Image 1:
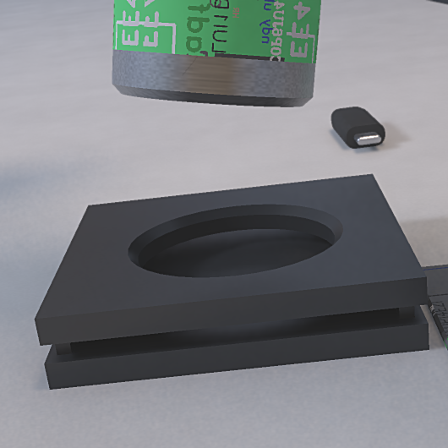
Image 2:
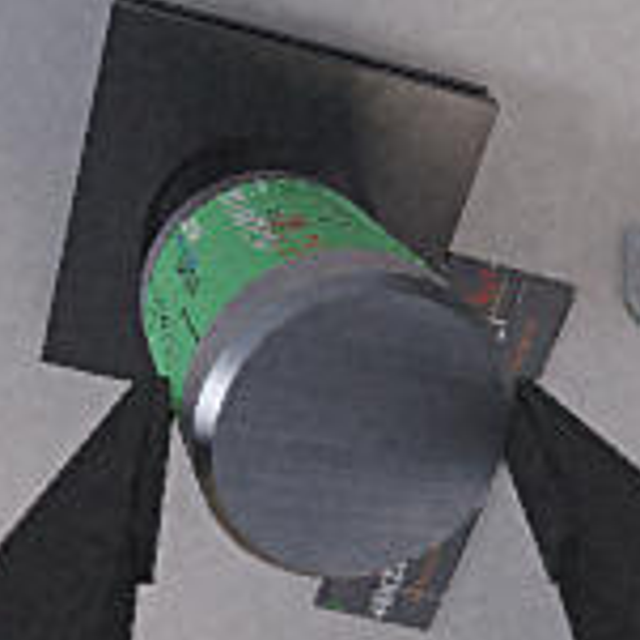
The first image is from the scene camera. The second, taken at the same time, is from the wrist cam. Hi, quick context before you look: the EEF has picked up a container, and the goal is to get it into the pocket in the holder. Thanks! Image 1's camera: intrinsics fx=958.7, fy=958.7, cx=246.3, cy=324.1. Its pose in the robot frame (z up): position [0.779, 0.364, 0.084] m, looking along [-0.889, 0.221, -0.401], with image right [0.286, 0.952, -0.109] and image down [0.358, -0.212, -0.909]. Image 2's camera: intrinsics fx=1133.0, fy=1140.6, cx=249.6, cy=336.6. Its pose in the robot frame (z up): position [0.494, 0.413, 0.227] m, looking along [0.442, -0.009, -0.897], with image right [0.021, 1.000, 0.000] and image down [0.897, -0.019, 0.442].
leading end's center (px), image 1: (212, 99)
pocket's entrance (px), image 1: (235, 237)
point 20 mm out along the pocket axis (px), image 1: (224, 149)
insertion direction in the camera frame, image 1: [0.11, 0.91, 0.40]
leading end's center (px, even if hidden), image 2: (262, 290)
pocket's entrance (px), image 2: (261, 251)
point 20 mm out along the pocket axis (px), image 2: (262, 292)
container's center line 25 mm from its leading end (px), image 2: (296, 341)
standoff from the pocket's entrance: 30.1 mm
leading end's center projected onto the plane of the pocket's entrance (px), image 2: (260, 228)
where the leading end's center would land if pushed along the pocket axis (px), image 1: (228, 231)
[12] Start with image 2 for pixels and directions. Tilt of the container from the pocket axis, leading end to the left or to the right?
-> left
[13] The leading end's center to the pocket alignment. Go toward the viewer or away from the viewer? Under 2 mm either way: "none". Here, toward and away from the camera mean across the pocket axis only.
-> away
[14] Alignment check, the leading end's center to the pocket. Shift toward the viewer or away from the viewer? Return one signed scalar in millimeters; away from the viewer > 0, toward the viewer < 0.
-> 4.9
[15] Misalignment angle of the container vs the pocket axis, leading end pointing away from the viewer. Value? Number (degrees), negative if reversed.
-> 5
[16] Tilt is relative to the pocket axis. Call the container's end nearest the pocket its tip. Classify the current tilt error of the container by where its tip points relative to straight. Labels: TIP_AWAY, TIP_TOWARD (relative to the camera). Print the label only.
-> TIP_AWAY
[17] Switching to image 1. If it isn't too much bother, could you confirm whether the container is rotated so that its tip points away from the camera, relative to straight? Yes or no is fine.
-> No
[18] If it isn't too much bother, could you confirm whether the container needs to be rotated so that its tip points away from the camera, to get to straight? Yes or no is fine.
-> Yes
